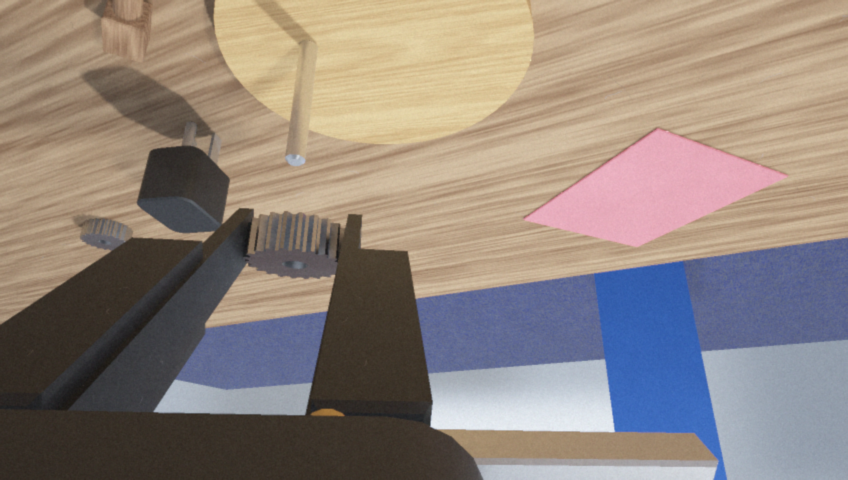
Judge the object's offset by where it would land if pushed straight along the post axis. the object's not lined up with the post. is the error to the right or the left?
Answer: to the right
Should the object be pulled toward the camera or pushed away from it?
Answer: pushed
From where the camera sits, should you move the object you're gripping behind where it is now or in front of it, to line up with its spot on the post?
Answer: Behind
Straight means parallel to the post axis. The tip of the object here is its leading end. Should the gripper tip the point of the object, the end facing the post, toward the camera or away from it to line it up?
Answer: Away from it
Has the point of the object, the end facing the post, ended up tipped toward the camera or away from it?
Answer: Toward the camera
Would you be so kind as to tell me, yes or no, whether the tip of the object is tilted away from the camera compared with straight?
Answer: No
